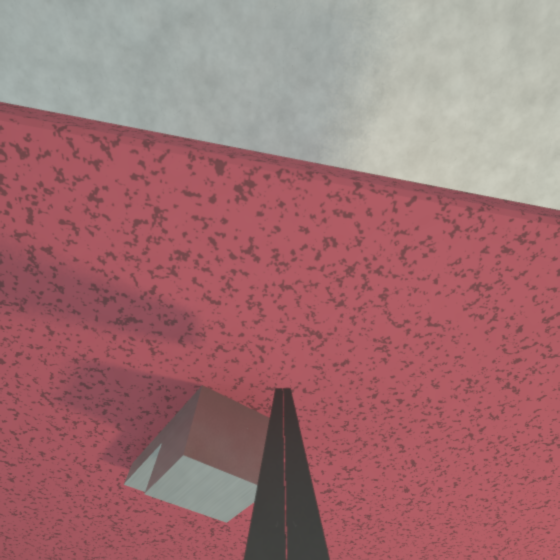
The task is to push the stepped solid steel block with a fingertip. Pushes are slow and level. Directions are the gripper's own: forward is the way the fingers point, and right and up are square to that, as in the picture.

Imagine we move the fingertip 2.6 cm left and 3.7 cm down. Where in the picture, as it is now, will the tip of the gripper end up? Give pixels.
(224, 459)

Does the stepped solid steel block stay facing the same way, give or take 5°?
Yes.

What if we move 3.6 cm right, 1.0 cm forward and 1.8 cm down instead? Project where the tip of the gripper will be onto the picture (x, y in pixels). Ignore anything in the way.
(364, 407)

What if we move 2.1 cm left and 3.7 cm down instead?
(236, 459)

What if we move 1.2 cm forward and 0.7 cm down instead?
(282, 388)
